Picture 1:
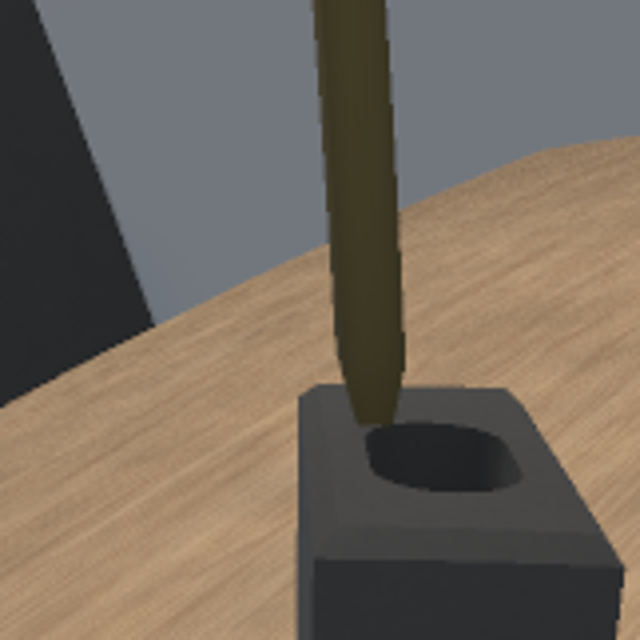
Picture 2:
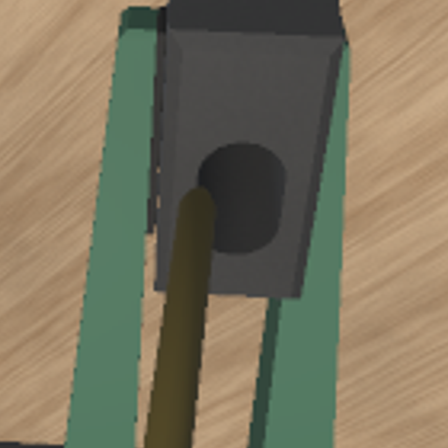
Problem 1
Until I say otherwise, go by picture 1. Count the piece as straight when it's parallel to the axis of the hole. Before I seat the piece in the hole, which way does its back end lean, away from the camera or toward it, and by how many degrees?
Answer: Away from the camera, by 2 degrees.

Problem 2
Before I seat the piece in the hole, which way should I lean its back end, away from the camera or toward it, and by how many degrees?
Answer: Toward the camera, by 2 degrees.

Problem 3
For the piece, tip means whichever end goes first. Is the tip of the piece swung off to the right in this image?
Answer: Yes.

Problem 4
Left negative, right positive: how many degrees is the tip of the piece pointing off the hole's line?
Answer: 4°

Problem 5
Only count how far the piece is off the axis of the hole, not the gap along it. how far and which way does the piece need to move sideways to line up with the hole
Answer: 4.6 mm right

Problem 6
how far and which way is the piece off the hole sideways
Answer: 4.6 mm left

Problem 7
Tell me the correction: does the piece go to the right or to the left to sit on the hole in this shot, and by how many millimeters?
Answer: To the right, 4.6 millimeters
